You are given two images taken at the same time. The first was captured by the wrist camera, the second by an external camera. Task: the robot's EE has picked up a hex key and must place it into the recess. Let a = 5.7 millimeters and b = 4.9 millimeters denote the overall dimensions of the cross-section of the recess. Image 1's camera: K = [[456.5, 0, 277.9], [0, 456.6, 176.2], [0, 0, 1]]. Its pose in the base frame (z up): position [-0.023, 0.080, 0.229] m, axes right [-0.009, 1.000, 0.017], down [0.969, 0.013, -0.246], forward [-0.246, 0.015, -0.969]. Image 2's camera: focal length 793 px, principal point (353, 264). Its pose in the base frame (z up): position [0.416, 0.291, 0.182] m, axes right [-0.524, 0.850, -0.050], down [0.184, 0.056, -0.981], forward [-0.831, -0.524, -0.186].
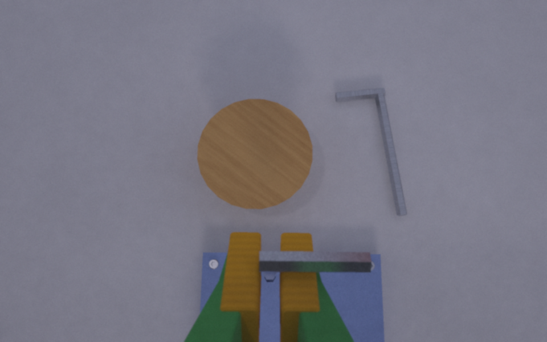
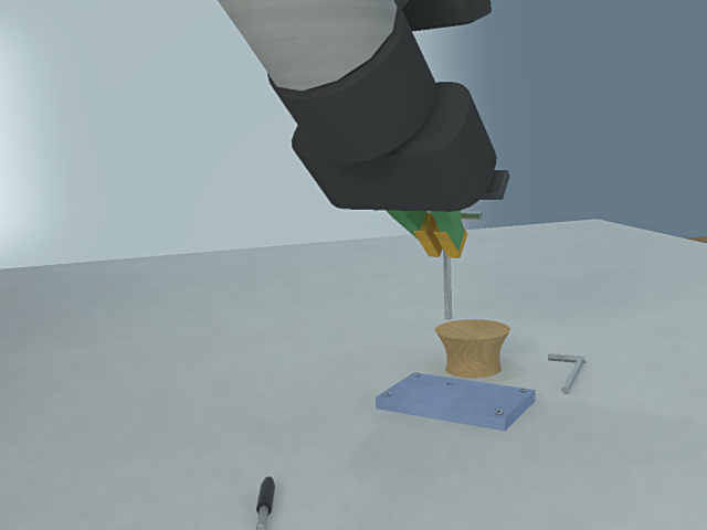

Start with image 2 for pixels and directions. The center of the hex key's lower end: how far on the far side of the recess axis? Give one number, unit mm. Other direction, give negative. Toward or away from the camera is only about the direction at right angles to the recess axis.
-0.1
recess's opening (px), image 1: (269, 276)
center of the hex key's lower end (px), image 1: (269, 273)
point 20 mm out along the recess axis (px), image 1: (269, 275)
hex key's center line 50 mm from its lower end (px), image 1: (270, 265)
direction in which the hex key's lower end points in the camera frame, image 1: [-0.02, 0.25, 0.97]
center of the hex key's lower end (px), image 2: (448, 318)
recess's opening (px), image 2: (450, 383)
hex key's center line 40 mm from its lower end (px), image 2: (446, 257)
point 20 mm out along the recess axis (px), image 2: (449, 354)
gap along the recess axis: 43.6 mm
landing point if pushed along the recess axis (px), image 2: (450, 383)
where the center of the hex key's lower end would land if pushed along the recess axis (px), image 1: (269, 277)
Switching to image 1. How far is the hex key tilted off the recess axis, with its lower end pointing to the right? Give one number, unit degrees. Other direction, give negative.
-0.3
